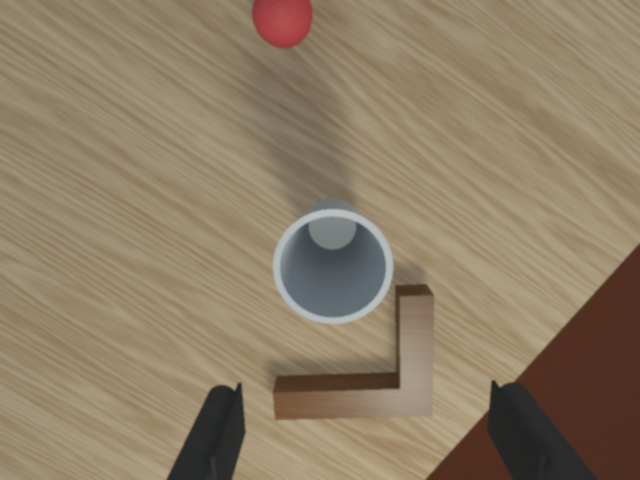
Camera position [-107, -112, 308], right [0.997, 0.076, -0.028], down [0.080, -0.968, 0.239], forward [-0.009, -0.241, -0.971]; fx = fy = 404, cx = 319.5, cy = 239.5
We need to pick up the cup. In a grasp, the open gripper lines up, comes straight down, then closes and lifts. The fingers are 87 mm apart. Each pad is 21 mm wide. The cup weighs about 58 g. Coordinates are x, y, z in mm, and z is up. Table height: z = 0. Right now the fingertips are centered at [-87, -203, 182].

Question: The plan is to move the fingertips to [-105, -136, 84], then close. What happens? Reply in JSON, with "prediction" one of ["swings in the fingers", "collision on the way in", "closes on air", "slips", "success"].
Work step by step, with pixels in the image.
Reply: Open fingertips: [253, 188] and [410, 184]
Their height above the table: 84 mm
Way in: clear.
The fingers overlap it by 25 mm from their tips.
They meet a corner or a slope.
That's too steep for friction to hold.
Answer: {"prediction": "slips"}
